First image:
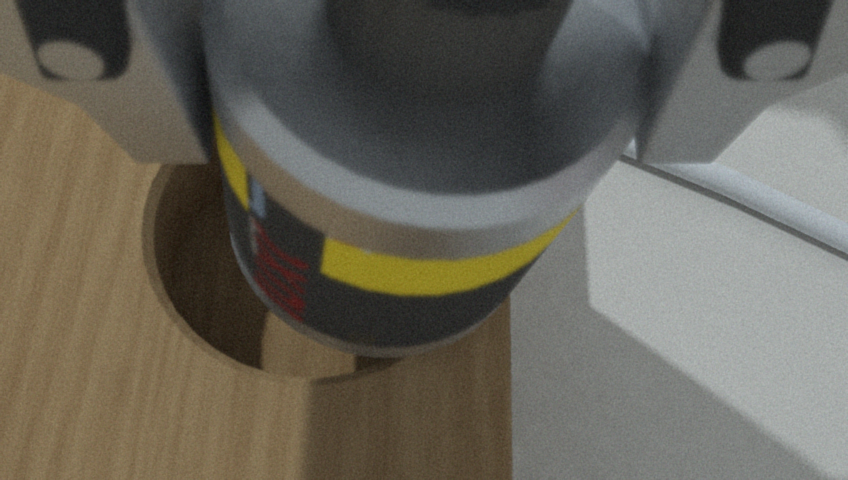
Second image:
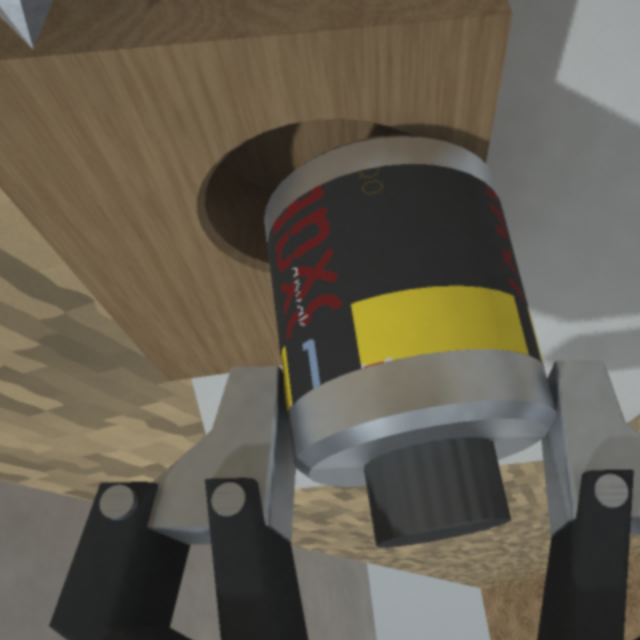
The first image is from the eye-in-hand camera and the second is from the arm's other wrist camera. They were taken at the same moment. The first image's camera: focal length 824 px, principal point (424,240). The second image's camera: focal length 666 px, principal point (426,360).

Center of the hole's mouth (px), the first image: (312,224)
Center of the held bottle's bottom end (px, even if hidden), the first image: (380,216)
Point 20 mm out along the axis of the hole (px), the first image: (317,150)
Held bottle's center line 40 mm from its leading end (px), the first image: (427,50)
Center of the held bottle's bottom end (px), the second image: (381,205)
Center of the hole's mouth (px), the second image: (329,211)
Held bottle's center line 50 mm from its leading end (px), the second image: (432,475)
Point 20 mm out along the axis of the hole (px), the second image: (342,307)
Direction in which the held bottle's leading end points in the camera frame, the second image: [-0.19, -0.92, 0.34]
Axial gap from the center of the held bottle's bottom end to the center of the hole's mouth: 1 mm
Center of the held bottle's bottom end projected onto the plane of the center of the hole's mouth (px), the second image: (380,200)
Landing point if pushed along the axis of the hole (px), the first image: (379,220)
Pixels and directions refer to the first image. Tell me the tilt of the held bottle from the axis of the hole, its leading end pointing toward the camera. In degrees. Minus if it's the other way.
-3
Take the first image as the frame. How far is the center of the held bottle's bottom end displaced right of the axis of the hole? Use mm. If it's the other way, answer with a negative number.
9
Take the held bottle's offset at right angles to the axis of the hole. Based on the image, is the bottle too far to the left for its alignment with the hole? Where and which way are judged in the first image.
No
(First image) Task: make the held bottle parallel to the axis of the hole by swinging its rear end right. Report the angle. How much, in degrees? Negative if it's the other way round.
-1
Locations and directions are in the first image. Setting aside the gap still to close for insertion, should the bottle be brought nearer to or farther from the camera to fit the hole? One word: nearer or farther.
nearer
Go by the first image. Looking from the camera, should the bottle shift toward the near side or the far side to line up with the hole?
Near side
